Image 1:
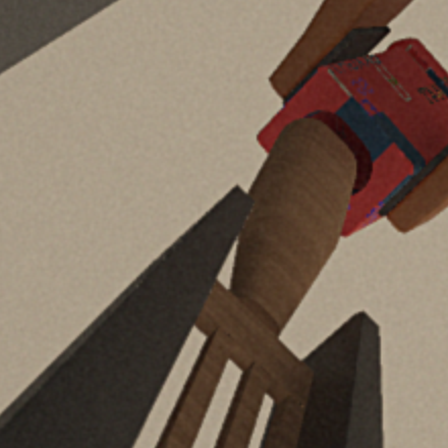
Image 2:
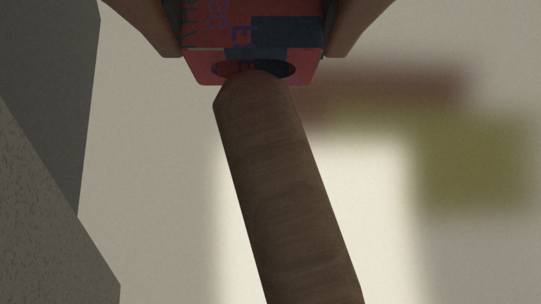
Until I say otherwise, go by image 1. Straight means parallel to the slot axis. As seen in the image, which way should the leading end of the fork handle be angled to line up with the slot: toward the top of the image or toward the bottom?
bottom
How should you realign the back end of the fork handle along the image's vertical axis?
Tilt it up
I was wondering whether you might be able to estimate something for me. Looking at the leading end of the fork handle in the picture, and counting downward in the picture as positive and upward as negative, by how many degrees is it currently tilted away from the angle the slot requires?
-11°
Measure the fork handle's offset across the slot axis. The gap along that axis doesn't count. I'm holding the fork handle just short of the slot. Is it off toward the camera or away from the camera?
It's off away from the camera.
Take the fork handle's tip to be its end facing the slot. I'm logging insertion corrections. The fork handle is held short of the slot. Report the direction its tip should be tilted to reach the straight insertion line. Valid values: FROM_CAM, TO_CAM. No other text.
TO_CAM
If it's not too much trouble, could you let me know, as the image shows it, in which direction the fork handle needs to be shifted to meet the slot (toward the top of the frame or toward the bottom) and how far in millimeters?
Toward the bottom of the frame, 1 mm
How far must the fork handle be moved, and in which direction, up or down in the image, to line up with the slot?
1 mm down
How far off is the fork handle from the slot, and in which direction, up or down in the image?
1 mm up
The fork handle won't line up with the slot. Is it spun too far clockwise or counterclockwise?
It's spun 3° too far clockwise.
